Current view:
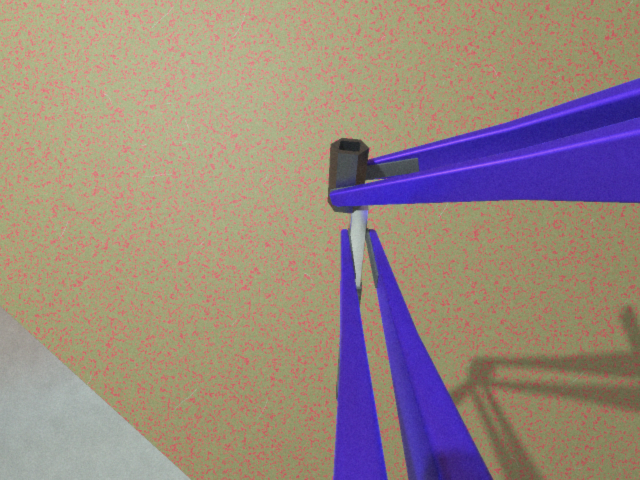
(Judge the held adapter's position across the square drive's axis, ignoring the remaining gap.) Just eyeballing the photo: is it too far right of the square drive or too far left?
It's too far left.
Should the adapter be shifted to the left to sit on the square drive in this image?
No
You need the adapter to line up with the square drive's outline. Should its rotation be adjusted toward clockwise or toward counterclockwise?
It should be adjusted toward counterclockwise.
